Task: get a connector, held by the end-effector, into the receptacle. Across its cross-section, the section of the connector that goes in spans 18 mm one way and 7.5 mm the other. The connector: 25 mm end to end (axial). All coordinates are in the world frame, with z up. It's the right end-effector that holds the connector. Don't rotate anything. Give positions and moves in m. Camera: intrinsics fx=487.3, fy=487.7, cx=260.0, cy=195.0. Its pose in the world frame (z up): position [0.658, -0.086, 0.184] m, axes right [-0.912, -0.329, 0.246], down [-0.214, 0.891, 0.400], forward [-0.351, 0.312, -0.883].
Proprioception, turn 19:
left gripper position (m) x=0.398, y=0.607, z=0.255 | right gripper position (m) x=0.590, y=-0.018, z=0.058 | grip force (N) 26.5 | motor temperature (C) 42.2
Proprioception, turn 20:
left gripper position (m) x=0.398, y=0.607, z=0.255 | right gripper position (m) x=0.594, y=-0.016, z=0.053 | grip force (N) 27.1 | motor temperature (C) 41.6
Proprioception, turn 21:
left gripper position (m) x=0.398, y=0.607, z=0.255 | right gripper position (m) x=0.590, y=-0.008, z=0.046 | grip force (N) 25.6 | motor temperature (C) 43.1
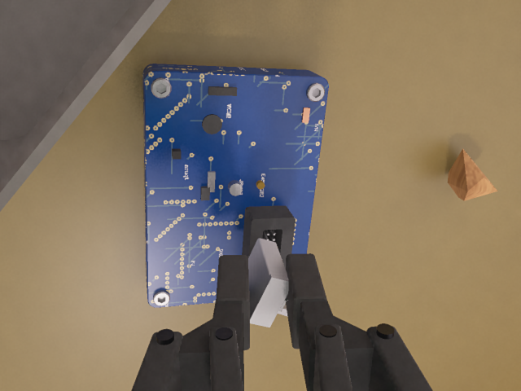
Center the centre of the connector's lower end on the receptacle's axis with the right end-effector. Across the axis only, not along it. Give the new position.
x=0.583, y=-0.009, z=0.046
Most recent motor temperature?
43.1 C
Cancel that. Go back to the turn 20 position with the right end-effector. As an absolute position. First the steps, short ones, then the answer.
Now at x=0.590, y=-0.008, z=0.046
Move by x=0.004, y=-0.008, z=0.007
x: 0.590 + 0.004 = 0.594
y: -0.008 - 0.008 = -0.016
z: 0.046 + 0.007 = 0.053
Final answer: x=0.594, y=-0.016, z=0.053
